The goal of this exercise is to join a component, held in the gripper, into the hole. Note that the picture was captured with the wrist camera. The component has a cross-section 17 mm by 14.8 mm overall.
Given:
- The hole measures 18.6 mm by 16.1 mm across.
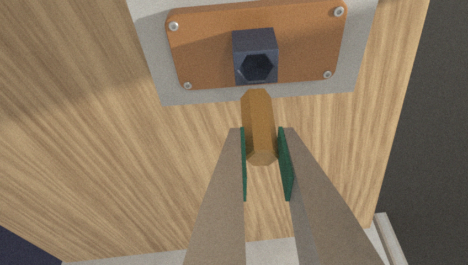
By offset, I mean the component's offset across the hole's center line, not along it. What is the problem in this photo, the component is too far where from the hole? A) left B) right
A
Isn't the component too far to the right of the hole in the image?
No
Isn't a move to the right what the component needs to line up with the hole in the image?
Yes
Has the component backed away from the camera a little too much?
Yes
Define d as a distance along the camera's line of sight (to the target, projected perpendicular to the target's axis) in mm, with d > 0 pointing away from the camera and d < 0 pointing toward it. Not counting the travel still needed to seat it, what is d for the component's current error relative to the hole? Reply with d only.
14.0
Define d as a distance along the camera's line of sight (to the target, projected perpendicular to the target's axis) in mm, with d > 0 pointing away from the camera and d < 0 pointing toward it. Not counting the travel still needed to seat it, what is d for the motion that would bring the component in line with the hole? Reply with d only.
-14.0
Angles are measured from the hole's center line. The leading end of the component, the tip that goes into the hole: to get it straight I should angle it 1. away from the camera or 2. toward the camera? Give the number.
1
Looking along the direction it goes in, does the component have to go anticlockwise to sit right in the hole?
Yes
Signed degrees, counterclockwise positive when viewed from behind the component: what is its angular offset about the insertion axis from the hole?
-4
